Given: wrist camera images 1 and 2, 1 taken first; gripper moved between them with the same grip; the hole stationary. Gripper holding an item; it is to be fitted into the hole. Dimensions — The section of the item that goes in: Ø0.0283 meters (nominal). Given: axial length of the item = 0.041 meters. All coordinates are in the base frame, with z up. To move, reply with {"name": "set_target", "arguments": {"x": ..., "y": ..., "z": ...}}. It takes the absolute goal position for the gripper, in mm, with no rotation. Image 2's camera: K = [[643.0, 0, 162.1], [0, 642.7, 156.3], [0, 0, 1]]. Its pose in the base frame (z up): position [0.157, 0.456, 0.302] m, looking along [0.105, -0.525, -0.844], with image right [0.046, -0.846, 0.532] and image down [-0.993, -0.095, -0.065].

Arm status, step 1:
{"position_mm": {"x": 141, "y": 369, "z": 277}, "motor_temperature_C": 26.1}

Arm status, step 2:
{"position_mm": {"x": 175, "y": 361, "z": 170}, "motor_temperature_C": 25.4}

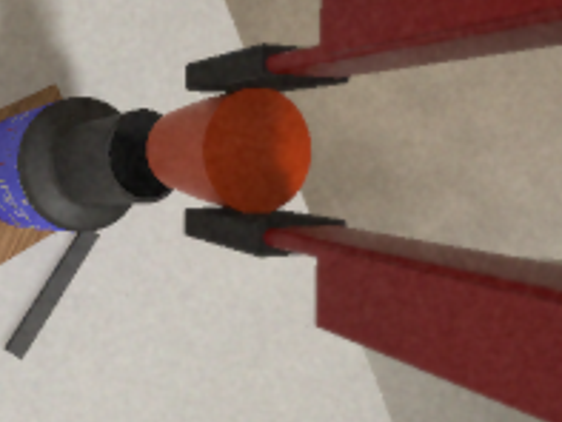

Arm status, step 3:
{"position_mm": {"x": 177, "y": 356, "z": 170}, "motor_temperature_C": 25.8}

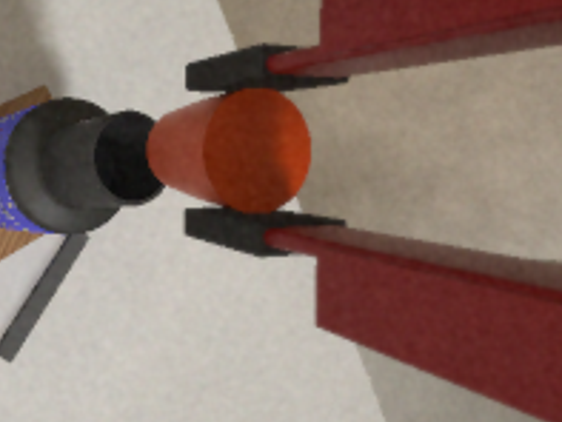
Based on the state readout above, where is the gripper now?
{"x": 177, "y": 356, "z": 170}
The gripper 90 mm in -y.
{"name": "set_target", "arguments": {"x": 177, "y": 266, "z": 170}}
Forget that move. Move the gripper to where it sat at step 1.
{"name": "set_target", "arguments": {"x": 141, "y": 369, "z": 277}}
